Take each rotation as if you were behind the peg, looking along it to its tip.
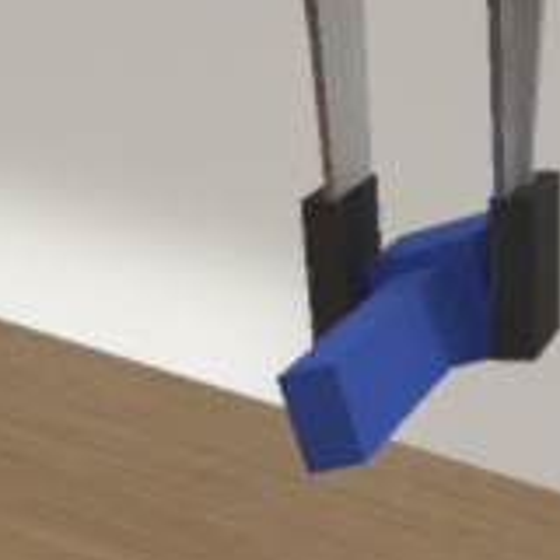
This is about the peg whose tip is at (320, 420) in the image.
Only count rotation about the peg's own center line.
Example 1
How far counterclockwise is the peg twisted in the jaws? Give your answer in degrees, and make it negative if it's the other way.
-15.0
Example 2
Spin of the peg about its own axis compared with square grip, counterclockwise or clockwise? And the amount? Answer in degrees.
15.0° clockwise
